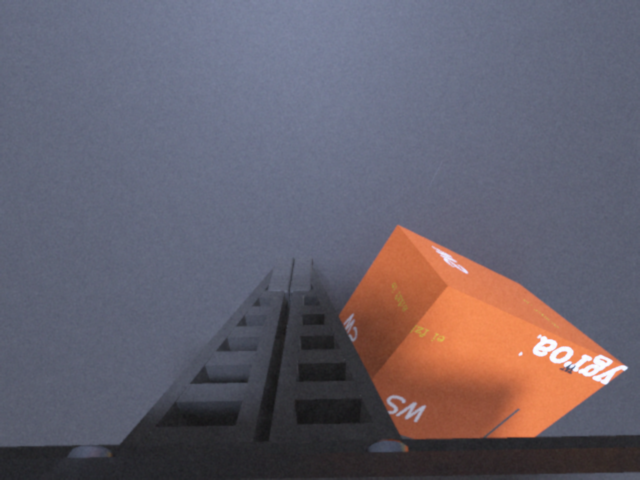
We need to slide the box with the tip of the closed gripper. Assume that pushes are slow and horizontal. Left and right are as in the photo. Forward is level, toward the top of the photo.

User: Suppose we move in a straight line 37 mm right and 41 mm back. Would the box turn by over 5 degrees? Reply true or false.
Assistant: true

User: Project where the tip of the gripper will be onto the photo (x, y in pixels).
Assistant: [383, 350]
